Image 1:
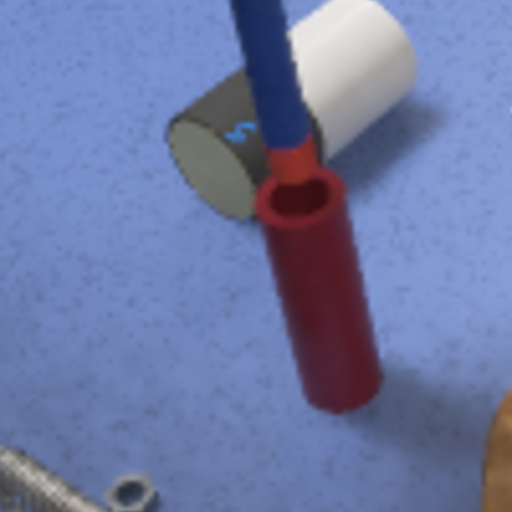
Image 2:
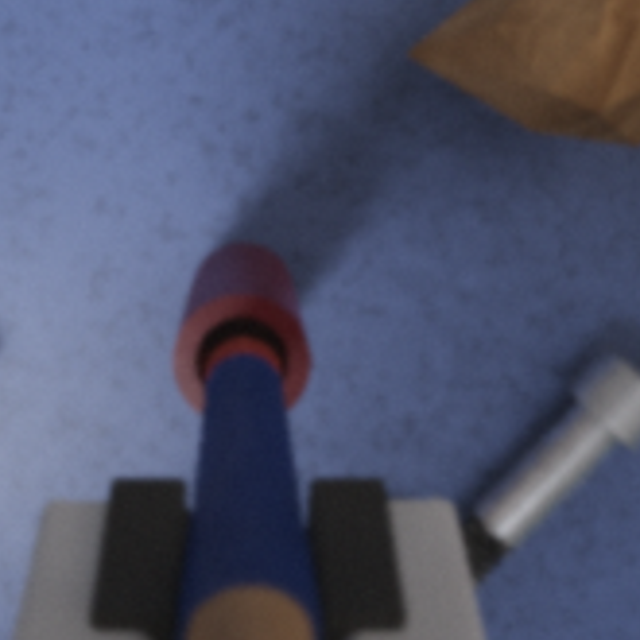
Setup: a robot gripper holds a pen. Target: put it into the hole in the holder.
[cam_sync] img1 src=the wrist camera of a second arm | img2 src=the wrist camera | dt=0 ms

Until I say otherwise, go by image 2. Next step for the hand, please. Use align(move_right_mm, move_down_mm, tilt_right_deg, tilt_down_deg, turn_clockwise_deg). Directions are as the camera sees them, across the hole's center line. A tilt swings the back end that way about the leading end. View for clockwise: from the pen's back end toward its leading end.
align(-0.2, 0.2, 0, 0, 0)

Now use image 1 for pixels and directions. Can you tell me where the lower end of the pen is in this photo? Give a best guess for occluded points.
(295, 171)

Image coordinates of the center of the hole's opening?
(299, 196)

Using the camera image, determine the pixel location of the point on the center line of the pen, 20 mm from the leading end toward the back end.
(277, 93)

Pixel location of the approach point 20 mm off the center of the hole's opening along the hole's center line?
(282, 120)

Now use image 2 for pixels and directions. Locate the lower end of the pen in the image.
(243, 372)

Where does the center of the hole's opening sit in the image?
(241, 362)

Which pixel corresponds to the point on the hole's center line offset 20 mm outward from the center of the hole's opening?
(241, 399)

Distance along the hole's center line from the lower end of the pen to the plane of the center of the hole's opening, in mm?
6.7 mm

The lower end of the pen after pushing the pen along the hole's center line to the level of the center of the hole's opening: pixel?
(243, 360)

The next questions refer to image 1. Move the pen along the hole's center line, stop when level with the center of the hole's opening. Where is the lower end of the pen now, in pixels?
(300, 196)
